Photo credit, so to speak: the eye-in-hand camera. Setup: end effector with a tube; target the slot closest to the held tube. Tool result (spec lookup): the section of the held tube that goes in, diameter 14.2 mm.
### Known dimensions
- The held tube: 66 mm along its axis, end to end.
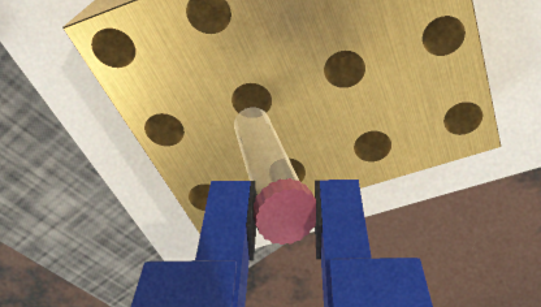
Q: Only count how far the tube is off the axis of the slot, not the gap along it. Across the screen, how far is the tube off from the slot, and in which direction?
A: 1.2 mm to the right
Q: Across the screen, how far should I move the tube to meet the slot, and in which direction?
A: 1.2 mm to the left
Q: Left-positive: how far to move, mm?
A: 1.2 mm
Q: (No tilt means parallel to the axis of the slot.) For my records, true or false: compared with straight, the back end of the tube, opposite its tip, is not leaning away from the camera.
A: True
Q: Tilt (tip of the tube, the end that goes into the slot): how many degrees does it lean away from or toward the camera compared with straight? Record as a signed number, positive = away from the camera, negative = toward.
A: 11.1°
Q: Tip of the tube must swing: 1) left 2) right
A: 2
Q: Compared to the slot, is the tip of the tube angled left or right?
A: Left.
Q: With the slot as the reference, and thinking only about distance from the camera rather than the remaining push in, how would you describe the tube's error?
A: Further from the camera than the target
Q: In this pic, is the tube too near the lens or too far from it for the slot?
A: Too far
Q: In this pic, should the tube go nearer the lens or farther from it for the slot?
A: Nearer
